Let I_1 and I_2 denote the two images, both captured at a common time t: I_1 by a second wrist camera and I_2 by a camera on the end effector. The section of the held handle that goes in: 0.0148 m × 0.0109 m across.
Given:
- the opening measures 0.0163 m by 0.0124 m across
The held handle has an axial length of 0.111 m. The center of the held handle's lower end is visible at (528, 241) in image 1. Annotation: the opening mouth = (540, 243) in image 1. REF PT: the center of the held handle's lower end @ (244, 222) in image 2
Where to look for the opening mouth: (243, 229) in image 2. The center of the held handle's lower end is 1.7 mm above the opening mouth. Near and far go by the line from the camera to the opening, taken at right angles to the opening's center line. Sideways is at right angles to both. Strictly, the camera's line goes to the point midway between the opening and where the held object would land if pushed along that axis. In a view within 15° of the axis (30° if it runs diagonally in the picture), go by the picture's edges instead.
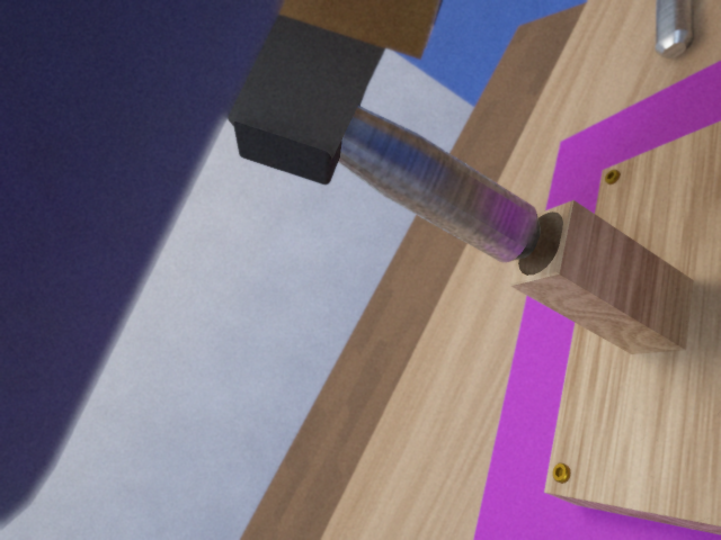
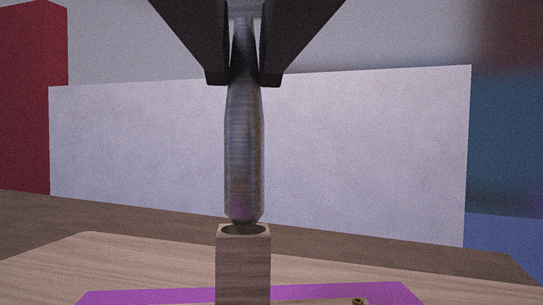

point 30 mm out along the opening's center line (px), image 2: (244, 145)
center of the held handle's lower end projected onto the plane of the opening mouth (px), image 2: (244, 227)
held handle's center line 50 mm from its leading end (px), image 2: (244, 85)
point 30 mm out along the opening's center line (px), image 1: (436, 179)
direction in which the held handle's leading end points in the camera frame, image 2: [0.00, 1.00, 0.06]
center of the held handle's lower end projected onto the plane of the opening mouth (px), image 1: (533, 244)
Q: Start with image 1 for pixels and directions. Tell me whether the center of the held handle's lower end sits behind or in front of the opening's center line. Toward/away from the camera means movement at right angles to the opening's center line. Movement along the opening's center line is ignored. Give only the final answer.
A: behind
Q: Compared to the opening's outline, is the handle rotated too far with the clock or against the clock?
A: with
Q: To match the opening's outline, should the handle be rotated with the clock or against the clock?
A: against
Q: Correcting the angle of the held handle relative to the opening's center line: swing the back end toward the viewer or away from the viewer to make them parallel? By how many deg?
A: away, 1°
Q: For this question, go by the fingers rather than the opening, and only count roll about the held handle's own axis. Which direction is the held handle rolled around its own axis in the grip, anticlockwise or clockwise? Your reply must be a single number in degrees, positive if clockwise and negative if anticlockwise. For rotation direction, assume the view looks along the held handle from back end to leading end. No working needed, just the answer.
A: 13
